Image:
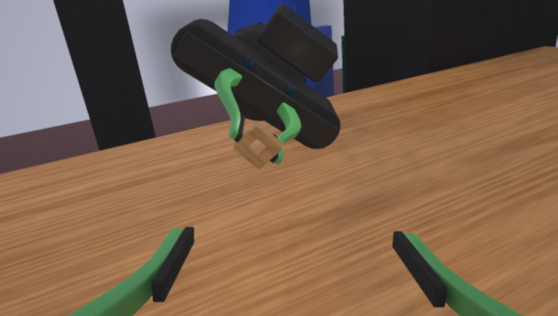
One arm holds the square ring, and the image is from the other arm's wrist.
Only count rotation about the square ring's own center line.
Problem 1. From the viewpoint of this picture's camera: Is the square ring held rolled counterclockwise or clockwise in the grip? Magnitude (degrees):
10° clockwise
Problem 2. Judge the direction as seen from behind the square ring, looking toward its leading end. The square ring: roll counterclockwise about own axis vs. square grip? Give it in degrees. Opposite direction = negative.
10
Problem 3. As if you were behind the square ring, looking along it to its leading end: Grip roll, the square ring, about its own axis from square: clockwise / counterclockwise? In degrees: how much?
10° counterclockwise
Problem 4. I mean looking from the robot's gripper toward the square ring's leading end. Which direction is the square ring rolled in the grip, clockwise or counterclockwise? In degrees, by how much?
10° counterclockwise
